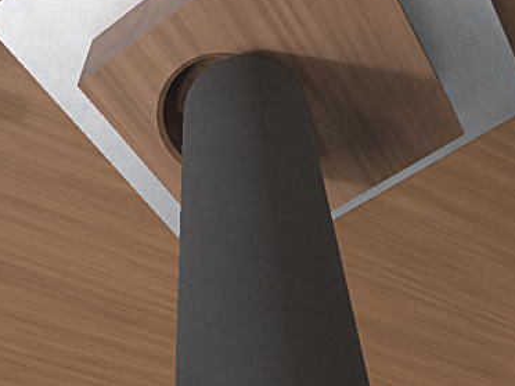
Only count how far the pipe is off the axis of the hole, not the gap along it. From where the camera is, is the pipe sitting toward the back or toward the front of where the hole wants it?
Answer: front

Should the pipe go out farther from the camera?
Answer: Yes

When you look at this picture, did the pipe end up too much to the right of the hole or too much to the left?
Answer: right

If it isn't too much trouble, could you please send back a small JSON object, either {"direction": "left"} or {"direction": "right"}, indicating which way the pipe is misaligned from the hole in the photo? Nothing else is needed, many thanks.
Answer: {"direction": "right"}

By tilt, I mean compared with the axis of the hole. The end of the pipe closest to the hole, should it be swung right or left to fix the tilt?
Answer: It should be swung right.

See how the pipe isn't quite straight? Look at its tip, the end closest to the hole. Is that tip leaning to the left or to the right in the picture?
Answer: Left
